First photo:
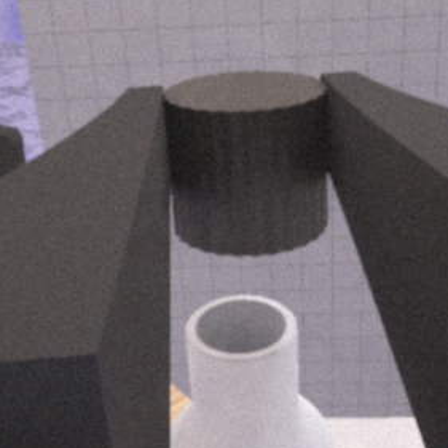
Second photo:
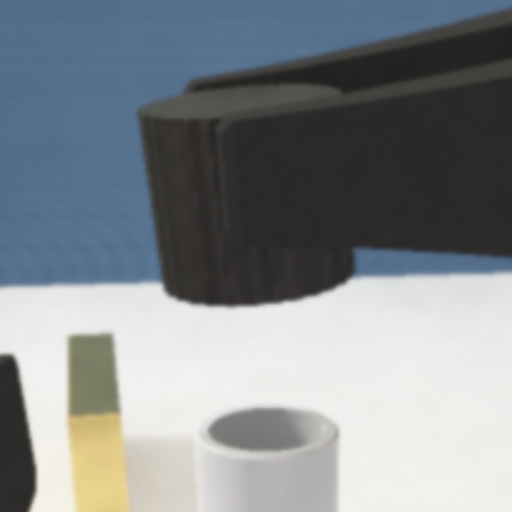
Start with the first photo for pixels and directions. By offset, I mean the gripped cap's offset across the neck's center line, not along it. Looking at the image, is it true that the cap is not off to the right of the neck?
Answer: No
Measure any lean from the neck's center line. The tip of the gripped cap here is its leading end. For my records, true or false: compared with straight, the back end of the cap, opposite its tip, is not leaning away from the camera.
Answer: False
